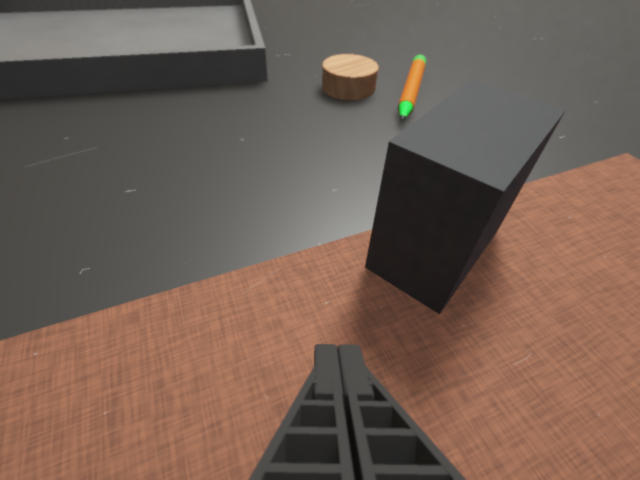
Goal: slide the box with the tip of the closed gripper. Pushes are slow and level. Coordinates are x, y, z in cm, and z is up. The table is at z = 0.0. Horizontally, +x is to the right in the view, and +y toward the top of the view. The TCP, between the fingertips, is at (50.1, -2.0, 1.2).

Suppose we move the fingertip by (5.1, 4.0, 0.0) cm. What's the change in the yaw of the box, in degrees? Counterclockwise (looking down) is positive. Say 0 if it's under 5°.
13

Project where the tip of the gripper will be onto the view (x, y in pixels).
(439, 277)
